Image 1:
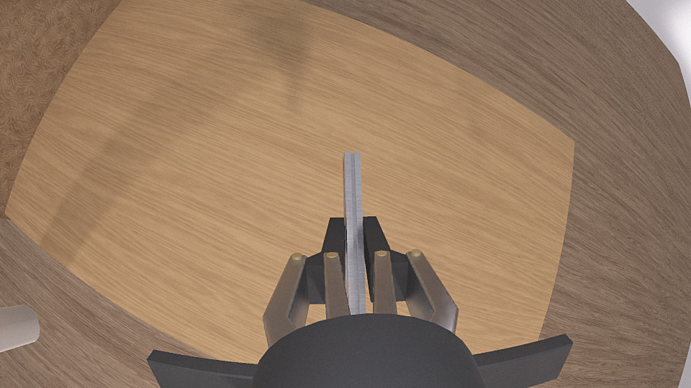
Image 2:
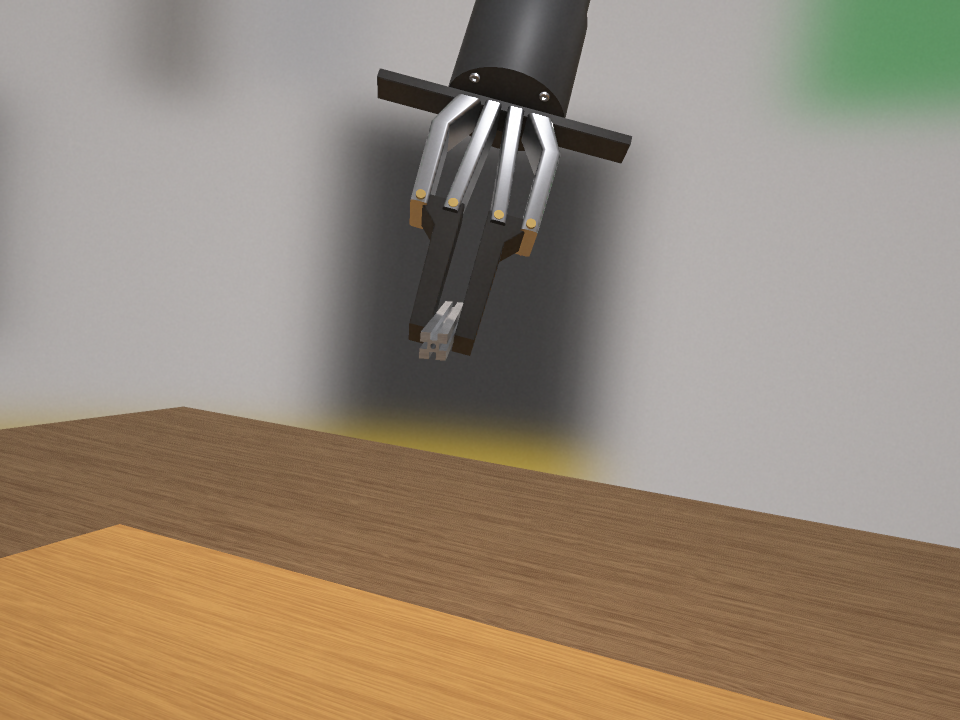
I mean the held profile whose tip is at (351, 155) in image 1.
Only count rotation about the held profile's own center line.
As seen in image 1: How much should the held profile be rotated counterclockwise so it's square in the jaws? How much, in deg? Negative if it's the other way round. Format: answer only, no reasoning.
10
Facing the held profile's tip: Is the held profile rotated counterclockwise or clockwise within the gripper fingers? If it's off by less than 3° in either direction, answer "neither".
Counterclockwise
